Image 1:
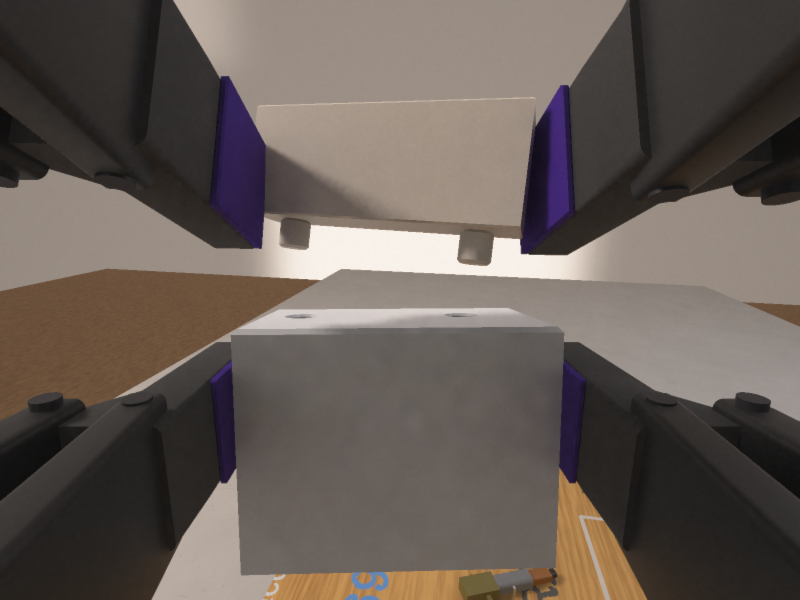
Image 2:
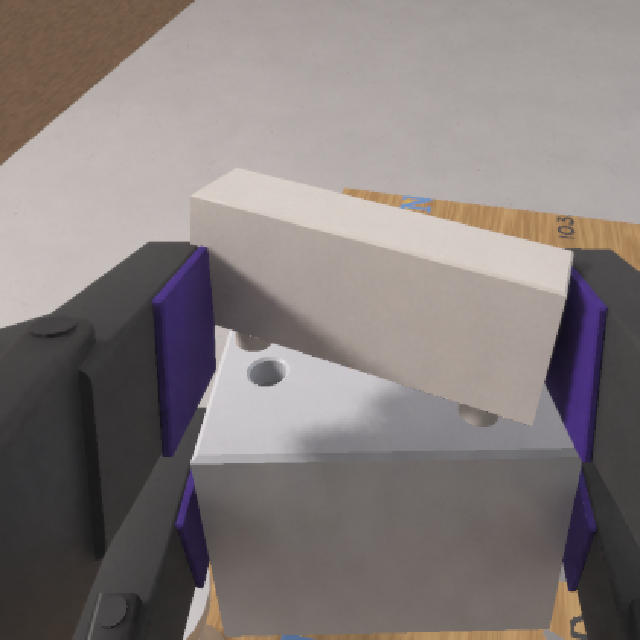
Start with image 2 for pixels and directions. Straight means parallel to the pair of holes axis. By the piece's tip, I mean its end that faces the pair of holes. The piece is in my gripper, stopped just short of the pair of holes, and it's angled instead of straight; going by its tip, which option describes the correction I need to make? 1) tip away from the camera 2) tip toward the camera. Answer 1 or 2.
1
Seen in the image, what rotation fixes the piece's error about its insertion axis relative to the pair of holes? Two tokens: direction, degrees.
anticlockwise 20
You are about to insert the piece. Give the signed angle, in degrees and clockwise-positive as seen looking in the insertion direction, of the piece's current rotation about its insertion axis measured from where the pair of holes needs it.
+20°
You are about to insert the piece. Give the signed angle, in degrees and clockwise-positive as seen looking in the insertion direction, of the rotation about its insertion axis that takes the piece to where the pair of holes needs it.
-20°
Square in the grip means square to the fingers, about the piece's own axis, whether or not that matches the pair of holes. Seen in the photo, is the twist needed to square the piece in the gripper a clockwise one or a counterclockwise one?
It's a counterclockwise twist.
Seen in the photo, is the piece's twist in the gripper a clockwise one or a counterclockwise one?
It's a clockwise twist.
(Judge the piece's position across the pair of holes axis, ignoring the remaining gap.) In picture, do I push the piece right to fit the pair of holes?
Yes
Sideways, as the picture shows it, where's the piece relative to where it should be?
Too far left
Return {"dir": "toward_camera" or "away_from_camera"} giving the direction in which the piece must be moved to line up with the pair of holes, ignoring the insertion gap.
{"dir": "away_from_camera"}
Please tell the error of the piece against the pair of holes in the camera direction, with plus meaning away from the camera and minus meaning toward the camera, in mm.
-19 mm
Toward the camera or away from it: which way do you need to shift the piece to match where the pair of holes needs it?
Away
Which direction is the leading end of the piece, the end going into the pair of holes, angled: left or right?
left
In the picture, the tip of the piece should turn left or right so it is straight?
right
